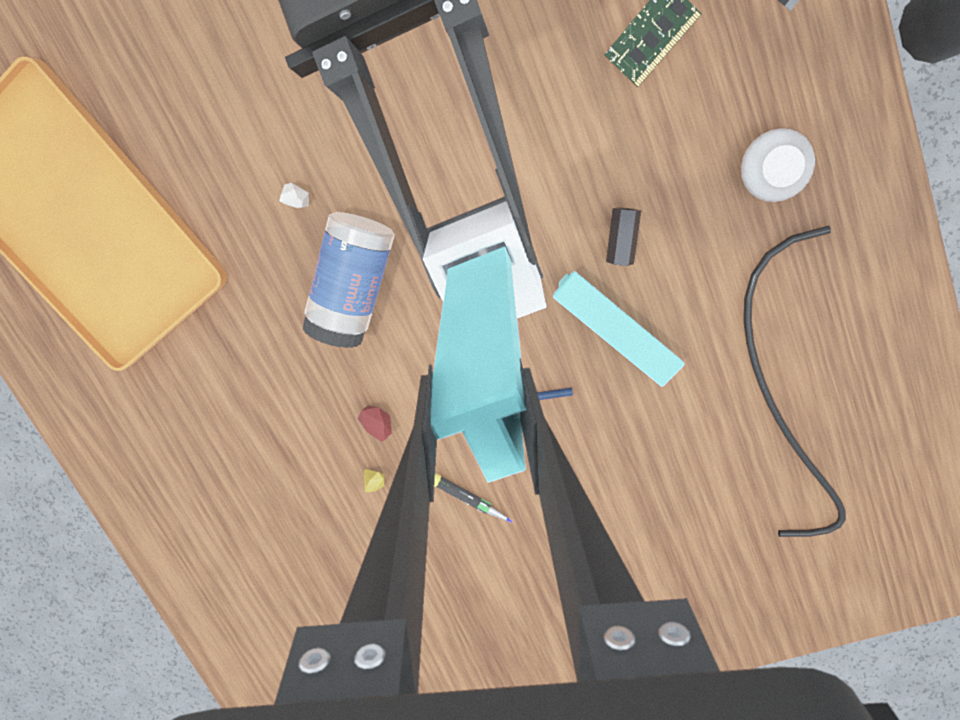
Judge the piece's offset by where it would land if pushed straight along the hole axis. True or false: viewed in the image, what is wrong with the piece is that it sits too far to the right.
True
